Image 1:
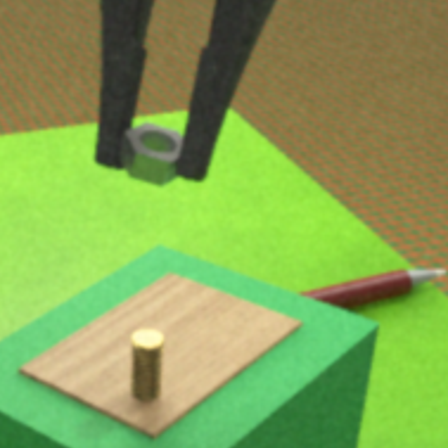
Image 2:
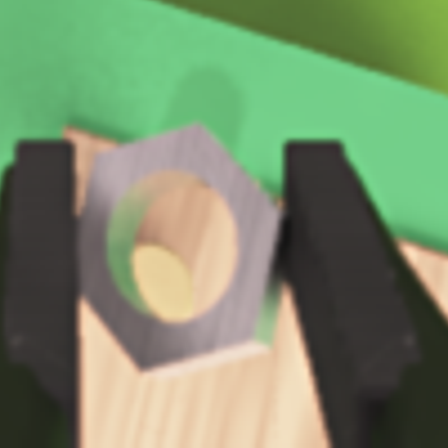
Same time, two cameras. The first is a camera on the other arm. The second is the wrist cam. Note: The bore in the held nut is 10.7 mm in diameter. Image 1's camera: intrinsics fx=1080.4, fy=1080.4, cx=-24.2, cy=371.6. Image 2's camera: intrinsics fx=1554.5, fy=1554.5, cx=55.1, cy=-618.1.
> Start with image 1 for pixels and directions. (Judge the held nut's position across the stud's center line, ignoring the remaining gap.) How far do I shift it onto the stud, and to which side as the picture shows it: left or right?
1.3 mm to the right

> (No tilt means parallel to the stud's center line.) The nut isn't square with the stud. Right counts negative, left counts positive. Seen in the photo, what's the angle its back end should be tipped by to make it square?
14°

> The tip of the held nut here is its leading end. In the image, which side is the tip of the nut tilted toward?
Left

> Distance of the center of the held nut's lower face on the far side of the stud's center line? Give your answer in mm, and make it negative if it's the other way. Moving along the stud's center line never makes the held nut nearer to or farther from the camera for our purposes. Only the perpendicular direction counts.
-2.1

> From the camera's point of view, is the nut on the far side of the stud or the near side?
The near side

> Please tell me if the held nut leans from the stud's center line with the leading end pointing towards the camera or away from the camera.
away

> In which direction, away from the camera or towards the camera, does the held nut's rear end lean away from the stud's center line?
towards
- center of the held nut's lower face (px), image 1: [149, 167]
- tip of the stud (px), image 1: [147, 337]
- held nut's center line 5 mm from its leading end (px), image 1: [154, 152]
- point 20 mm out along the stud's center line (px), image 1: [150, 280]
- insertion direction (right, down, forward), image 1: [0.06, 0.83, 0.56]
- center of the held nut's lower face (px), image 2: [194, 256]
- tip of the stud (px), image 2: [152, 291]
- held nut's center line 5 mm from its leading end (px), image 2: [180, 249]
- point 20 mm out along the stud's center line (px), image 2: [162, 290]
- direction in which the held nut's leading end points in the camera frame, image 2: [0.29, 0.55, 0.78]
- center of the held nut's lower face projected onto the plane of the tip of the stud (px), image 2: [156, 267]
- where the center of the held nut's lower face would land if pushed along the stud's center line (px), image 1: [143, 341]

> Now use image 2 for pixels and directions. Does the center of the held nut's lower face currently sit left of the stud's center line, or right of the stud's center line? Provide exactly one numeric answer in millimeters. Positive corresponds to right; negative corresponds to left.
0.6
